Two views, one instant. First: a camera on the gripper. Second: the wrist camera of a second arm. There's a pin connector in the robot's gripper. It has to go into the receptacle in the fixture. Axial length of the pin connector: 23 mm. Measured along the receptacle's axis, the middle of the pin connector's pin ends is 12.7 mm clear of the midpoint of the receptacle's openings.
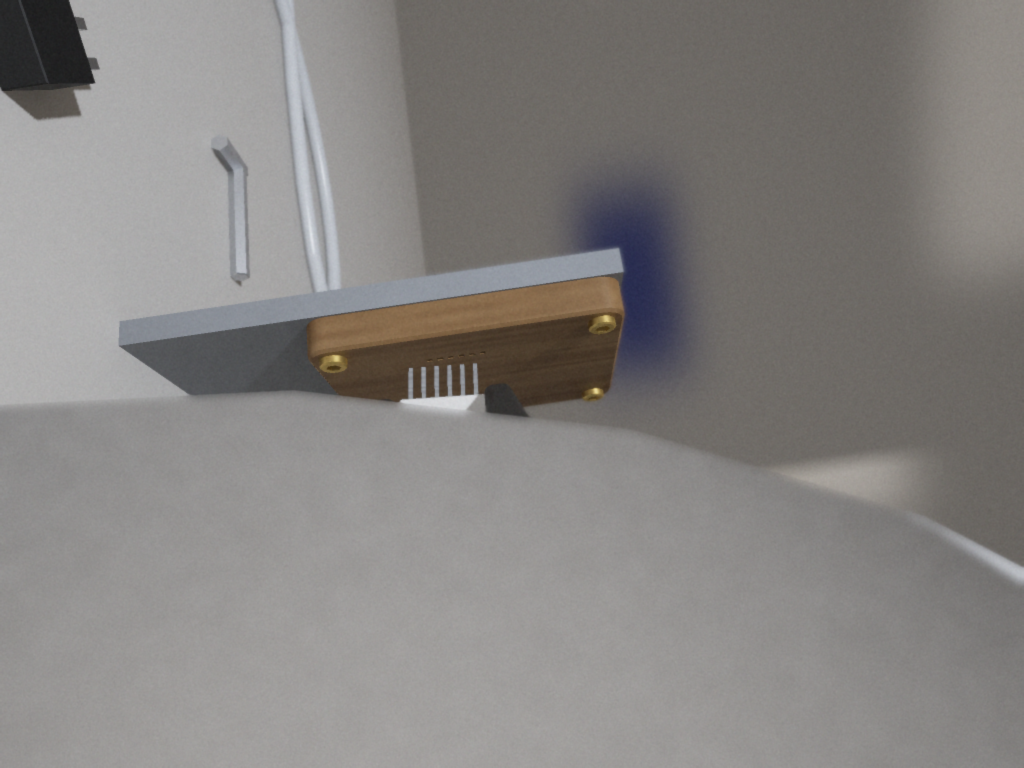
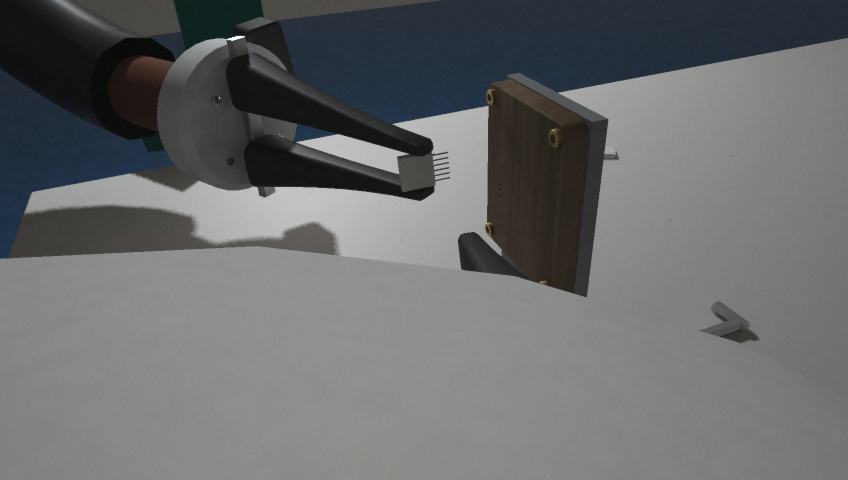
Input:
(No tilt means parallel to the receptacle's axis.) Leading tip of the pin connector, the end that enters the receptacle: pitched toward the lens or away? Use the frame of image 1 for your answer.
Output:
Away
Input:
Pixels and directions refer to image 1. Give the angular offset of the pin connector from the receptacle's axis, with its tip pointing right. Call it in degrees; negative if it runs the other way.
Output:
4.4
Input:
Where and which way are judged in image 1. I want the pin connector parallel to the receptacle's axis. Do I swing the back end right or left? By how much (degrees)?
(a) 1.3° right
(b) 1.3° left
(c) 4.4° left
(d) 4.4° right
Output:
d
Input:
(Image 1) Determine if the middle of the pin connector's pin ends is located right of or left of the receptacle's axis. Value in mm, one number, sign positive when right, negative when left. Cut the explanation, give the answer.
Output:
-3.1
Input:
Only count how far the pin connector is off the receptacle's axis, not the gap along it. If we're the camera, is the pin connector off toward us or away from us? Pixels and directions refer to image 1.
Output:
toward us
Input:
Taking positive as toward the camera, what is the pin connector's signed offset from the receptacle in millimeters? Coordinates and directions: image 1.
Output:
+26.9 mm
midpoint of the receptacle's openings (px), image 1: [456, 356]
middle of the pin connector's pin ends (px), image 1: [443, 366]
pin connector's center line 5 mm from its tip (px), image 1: [443, 389]
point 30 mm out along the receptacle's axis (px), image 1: [470, 480]
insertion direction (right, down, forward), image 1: [-0.13, -0.93, 0.33]
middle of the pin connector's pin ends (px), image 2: [448, 164]
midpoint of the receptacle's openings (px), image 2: [500, 182]
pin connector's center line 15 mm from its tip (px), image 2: [416, 171]
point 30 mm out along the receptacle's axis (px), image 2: [433, 195]
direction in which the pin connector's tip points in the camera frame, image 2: [0.97, -0.21, 0.13]
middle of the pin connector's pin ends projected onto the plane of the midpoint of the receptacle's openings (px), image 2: [474, 160]
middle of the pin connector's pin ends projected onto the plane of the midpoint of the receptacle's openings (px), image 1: [436, 308]
